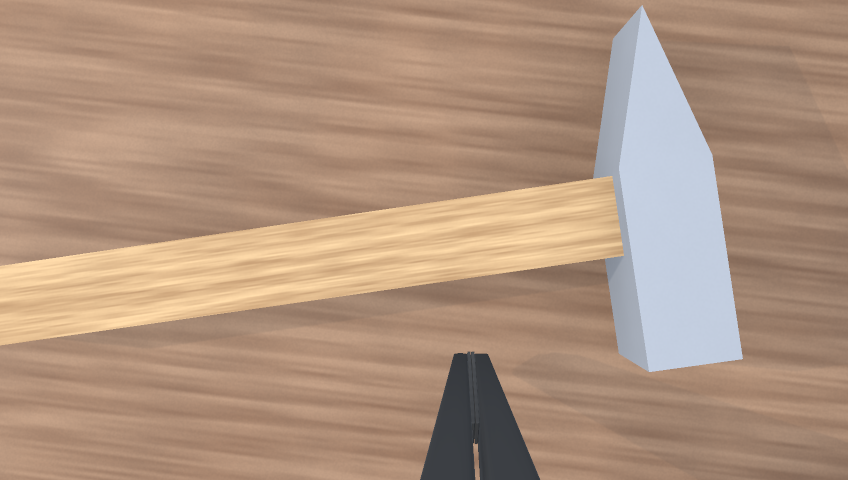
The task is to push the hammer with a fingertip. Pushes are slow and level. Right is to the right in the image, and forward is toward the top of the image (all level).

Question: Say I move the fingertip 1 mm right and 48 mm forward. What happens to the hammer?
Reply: It slides, and turns clockwise by about 25° (seen from above).

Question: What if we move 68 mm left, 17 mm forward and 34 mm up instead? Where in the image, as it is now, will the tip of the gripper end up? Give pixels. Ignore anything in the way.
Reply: (196, 321)
